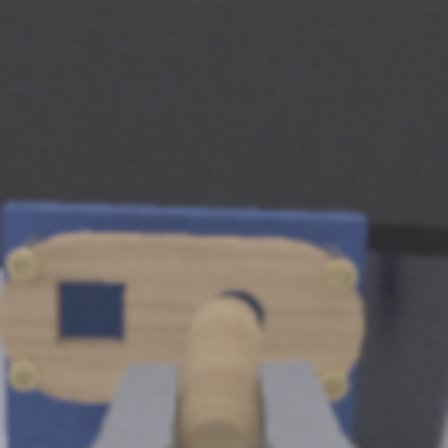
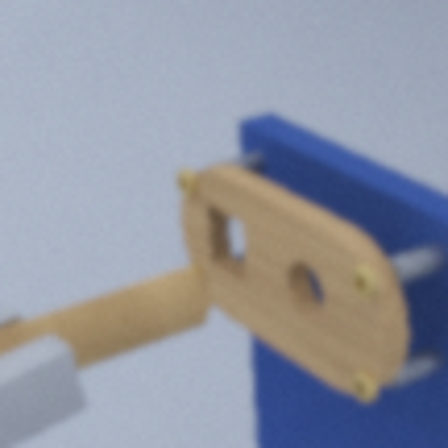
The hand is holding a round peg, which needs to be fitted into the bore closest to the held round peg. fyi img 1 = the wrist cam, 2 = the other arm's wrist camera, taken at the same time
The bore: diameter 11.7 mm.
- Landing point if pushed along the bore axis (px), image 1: (223,293)

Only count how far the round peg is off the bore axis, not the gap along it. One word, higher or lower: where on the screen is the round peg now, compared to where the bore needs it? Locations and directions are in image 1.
higher
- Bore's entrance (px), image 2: (305,289)
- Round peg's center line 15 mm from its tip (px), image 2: (129,318)
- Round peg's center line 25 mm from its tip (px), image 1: (222,377)
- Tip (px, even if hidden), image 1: (225,325)
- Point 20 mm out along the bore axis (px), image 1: (238,349)

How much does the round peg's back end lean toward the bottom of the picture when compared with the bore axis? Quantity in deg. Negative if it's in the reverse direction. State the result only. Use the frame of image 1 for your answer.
2

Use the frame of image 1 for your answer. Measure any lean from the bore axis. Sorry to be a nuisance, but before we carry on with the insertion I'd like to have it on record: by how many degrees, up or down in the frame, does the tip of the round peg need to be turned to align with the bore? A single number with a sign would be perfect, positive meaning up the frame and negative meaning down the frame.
-2°

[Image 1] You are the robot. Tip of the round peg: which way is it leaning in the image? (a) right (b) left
a

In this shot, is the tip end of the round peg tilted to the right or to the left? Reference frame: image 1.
It's tilted to the right.
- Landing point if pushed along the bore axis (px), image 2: (297,262)
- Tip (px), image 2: (200,294)
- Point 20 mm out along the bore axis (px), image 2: (220,318)
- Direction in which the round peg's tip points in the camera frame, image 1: [0.03, -0.31, 0.95]
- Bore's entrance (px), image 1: (234,318)
